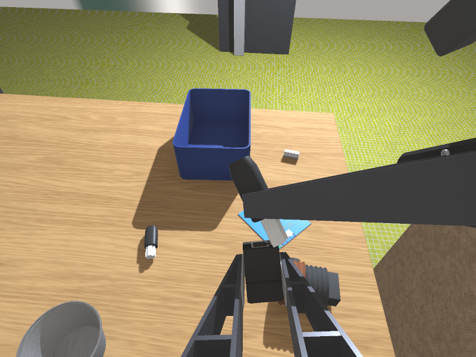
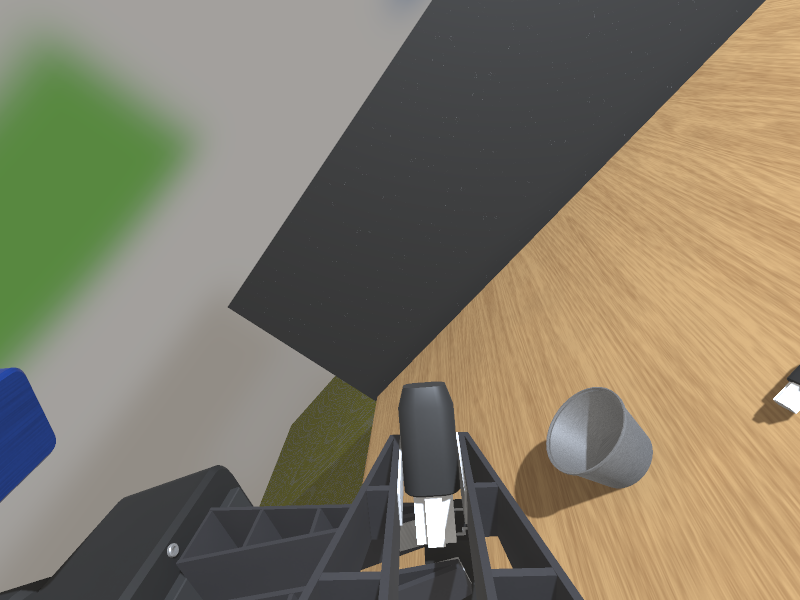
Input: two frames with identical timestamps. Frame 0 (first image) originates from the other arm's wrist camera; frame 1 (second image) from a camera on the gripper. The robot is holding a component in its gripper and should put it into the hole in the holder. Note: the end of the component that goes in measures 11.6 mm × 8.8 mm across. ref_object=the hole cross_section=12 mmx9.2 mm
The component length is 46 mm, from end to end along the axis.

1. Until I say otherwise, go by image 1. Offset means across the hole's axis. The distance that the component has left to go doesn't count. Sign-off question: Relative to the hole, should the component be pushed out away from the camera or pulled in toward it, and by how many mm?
Out away from the camera, 4.7 mm

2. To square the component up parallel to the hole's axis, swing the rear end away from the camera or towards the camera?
Away

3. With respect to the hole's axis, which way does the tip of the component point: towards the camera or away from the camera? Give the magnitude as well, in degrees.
Away, 4°

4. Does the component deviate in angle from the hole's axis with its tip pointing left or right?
Right

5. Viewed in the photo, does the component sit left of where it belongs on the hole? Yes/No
No

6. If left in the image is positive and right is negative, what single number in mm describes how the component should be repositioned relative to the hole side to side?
+9.5 mm
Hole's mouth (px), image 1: (259,244)
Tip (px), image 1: (277,242)
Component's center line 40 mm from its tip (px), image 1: (243,171)
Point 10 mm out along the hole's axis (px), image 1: (257,225)
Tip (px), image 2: (436,538)
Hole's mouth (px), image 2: (452,518)
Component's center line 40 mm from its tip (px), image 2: (425,404)
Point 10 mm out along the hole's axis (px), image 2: (451,493)
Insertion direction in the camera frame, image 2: [0.06, 0.95, 0.31]
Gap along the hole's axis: 1.4 mm
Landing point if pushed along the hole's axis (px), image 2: (436,542)
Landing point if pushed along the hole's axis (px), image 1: (278,244)

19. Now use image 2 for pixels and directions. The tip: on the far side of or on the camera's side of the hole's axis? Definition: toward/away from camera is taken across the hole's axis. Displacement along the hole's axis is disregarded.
Camera's side

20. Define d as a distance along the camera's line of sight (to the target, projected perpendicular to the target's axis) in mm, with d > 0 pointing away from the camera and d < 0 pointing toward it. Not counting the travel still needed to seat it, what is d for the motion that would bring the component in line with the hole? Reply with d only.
9.3
